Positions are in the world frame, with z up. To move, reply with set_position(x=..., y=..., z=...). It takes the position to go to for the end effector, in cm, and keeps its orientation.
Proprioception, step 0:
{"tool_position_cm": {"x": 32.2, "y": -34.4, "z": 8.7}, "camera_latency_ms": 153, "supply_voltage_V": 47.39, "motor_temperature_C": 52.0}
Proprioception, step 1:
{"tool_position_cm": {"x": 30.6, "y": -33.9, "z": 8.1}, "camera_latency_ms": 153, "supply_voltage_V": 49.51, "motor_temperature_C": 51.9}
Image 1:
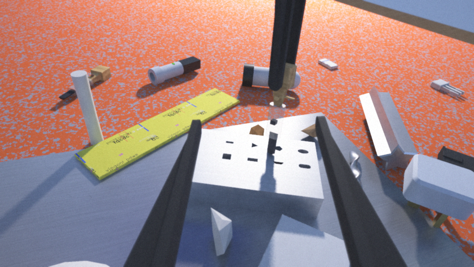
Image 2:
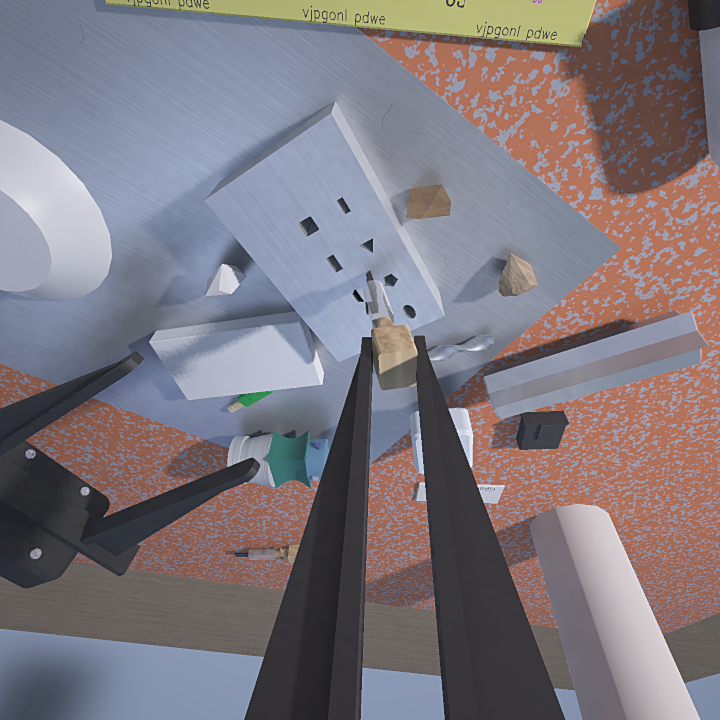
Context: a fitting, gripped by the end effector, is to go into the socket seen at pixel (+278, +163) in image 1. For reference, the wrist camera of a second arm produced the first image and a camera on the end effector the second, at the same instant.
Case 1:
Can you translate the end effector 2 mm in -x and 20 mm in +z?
set_position(x=30.4, y=-33.9, z=10.1)

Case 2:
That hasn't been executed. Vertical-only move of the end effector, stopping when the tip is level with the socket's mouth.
set_position(x=30.6, y=-33.9, z=8.0)

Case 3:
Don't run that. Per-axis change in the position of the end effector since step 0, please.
{"x": -1.6, "y": 0.5, "z": -0.6}
